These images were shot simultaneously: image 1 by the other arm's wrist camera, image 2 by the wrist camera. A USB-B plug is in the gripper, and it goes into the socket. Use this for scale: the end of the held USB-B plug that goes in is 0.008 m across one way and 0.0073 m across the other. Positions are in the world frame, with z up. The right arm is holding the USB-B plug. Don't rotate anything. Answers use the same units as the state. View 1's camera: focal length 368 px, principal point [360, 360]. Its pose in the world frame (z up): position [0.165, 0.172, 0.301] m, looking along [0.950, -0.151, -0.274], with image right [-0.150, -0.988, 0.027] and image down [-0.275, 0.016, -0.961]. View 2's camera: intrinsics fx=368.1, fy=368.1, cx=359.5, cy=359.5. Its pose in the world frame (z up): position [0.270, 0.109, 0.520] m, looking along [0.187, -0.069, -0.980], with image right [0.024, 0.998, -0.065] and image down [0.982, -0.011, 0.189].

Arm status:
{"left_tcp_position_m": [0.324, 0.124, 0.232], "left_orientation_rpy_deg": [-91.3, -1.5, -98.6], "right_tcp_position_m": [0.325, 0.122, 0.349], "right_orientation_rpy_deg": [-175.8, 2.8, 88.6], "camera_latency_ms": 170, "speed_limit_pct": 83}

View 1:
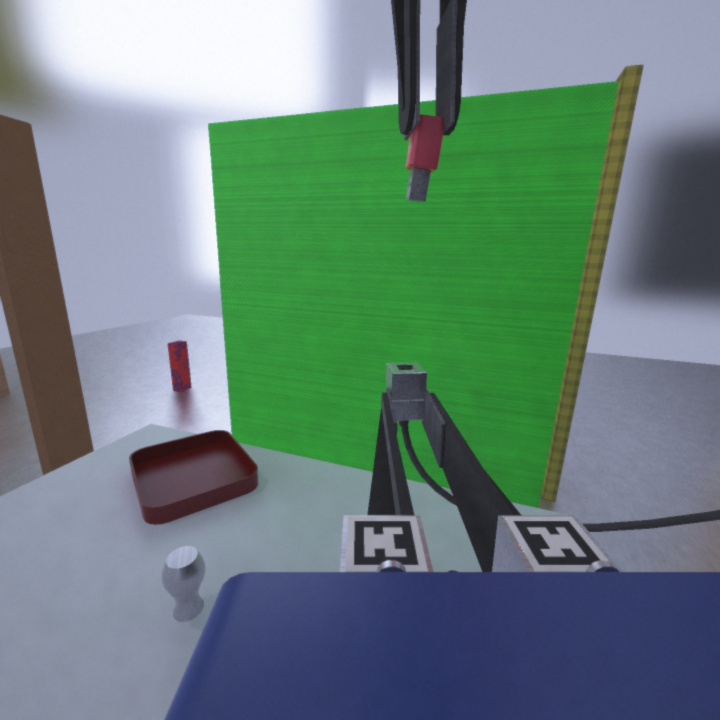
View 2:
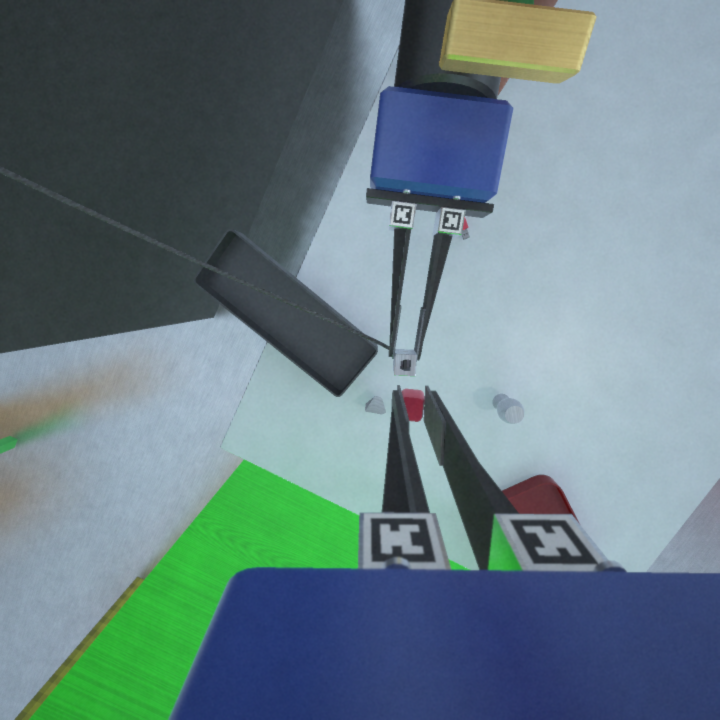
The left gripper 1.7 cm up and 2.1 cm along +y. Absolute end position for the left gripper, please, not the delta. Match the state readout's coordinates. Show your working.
Now at [0.324, 0.124, 0.232]
Move by [0.000, 0.021, 0.017]
x: 0.324 + 0.000 = 0.324
y: 0.124 + 0.021 = 0.145
z: 0.232 + 0.017 = 0.249
So: [0.324, 0.145, 0.249]
